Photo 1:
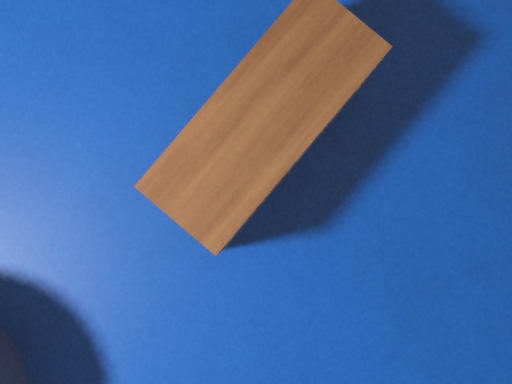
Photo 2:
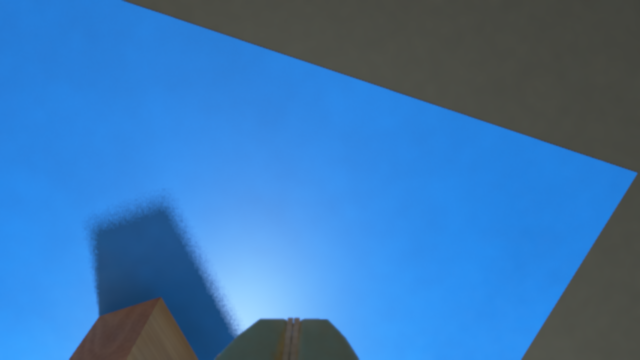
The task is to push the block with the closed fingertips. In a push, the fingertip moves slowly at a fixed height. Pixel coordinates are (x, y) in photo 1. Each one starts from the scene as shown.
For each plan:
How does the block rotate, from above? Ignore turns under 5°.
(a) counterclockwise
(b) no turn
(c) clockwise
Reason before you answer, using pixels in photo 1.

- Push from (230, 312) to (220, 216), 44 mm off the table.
Center of mass: (263, 127)
Looking along the push, its line passes 25 mm left of the center of mass.
Pushing on the left turns it clockwise.
Answer: c

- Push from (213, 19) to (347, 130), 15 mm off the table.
Center of mass: (263, 127)
Looking along the push, its line passes 28 mm left of the center of mass.
Pushing on the left turns it clockwise.
Answer: c
